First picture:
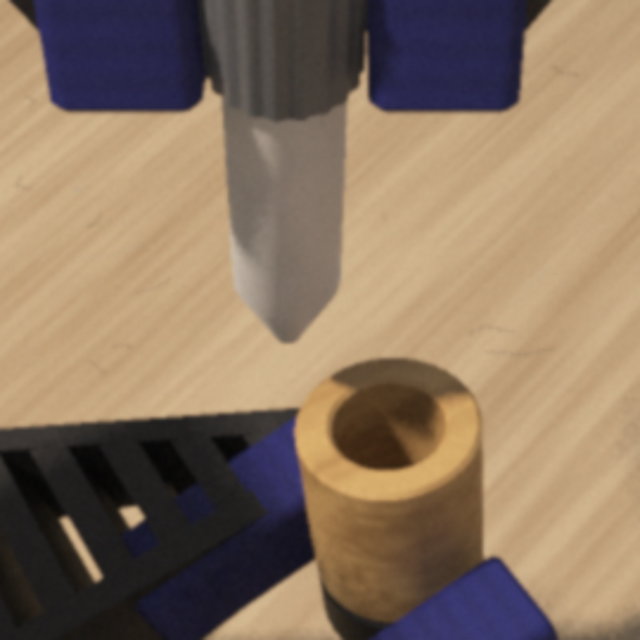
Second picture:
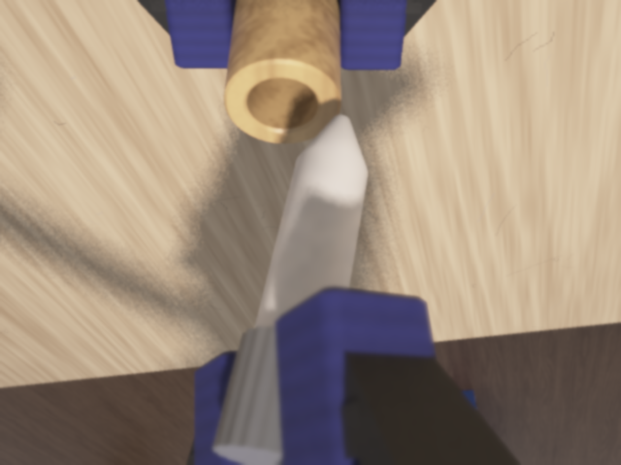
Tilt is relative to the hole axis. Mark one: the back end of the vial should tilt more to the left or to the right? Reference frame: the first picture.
left

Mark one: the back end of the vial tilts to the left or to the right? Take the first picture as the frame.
right

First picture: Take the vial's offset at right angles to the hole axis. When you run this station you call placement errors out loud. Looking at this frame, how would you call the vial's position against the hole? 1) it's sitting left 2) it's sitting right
1

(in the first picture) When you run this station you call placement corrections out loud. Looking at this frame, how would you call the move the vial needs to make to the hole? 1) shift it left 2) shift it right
2

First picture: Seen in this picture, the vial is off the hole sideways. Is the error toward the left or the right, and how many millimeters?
Toward the left, 7 mm

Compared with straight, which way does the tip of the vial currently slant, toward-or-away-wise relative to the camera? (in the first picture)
Away from the camera

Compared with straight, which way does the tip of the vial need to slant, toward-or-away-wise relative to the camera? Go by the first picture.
Toward the camera

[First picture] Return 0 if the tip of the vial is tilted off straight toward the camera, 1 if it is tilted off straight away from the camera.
1

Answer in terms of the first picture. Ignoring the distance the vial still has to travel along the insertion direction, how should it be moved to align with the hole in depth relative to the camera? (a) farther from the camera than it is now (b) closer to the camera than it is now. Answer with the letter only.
b

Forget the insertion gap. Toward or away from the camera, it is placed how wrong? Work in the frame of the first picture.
Too far away from the camera
